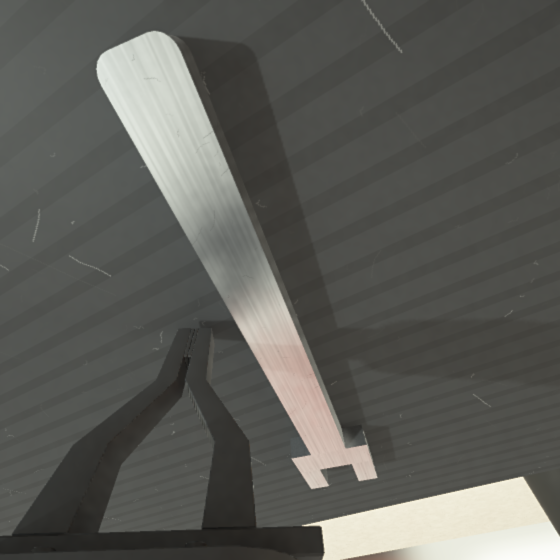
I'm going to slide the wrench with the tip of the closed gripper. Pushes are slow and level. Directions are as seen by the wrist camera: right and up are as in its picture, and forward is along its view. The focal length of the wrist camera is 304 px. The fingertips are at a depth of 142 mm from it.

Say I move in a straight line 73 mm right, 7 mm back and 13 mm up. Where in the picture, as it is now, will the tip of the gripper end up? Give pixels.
(356, 310)

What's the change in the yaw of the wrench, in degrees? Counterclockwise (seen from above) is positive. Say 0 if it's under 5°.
-25

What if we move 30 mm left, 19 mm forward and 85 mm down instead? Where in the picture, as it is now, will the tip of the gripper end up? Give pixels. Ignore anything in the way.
(150, 491)

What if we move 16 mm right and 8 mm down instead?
(231, 353)

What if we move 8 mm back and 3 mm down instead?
(191, 347)
